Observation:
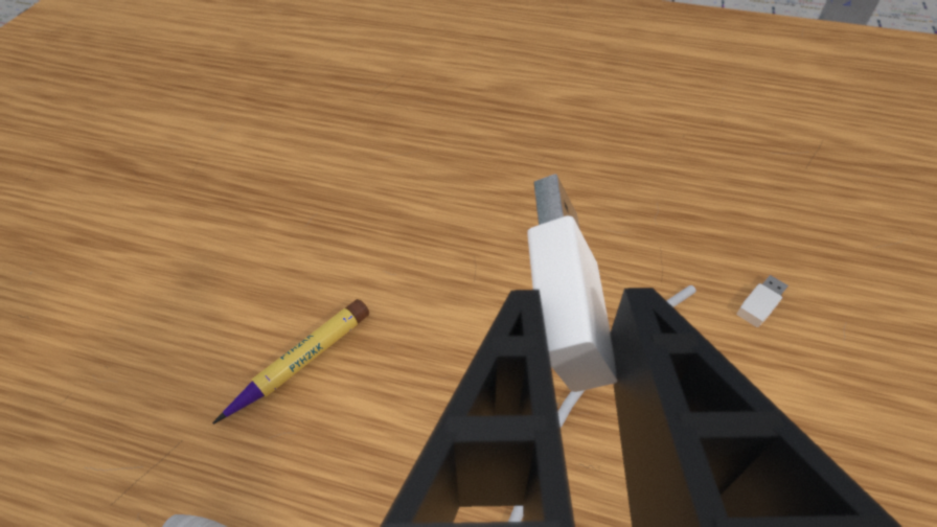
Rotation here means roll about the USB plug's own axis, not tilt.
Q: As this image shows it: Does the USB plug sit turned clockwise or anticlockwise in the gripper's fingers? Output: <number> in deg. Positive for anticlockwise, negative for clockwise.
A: 26

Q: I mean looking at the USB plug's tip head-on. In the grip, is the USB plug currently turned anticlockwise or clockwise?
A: clockwise

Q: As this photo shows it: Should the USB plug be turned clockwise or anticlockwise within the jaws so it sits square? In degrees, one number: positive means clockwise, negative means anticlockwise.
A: 26
